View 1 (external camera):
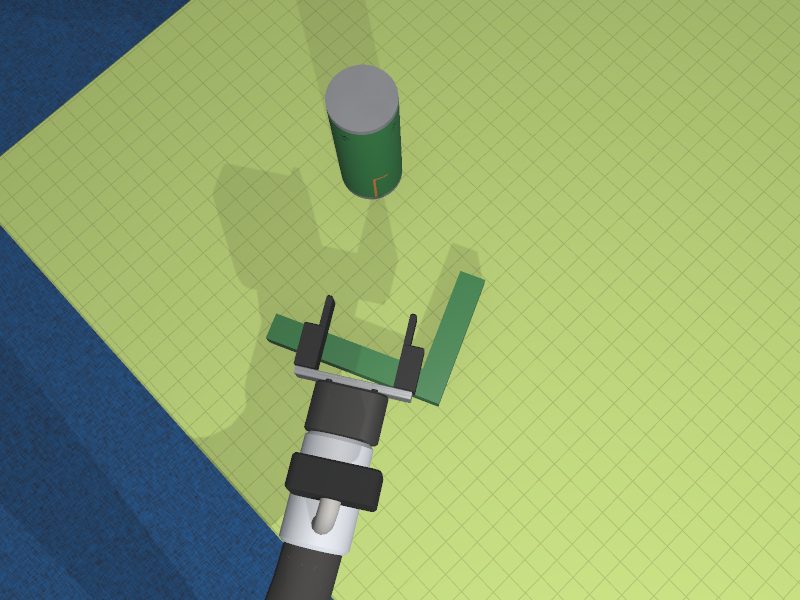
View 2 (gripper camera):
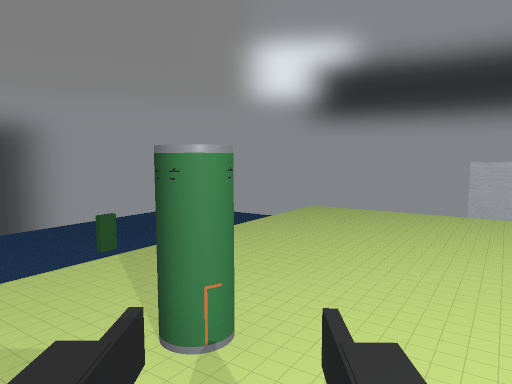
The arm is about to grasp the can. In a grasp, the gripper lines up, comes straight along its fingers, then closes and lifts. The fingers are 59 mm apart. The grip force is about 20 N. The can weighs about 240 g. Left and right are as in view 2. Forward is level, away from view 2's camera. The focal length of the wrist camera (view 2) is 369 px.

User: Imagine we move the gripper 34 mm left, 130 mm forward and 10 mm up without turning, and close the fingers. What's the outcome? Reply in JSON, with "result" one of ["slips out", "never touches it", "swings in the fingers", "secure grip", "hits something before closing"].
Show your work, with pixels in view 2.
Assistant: Open fingertips: [151, 229] and [237, 229]
Their height above the table: 77 mm
Way in: clear.
The fingers overlap it by 23 mm from their tips.
Width at the pads: 51 mm
Once gripped, the pads press on it about 15° from head-on.
Weight: about 240 g
Center of mass: [195, 242]
The pads can hold that.
Answer: {"result": "secure grip"}
